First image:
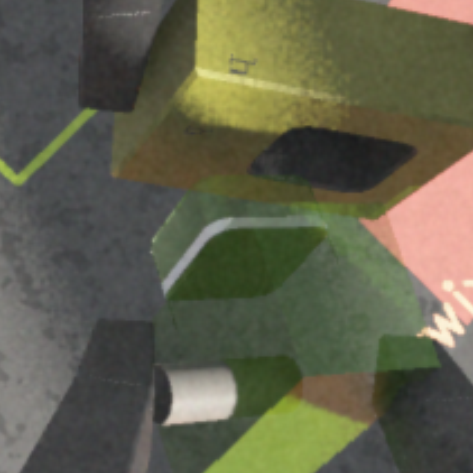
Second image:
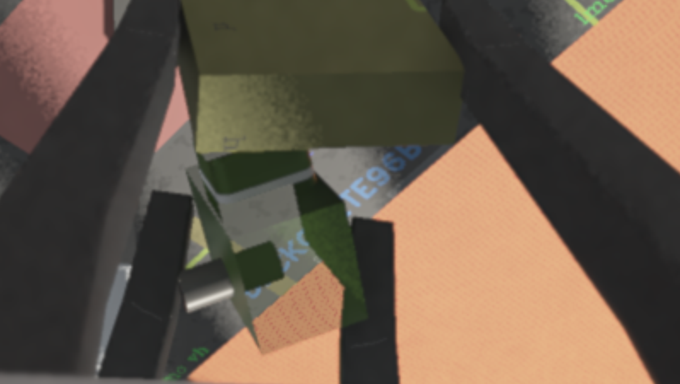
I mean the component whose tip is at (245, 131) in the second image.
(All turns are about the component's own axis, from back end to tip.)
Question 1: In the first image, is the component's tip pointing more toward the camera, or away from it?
away
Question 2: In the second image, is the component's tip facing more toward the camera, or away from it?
toward
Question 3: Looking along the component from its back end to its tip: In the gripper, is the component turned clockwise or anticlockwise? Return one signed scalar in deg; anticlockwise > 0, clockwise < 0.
-21.6
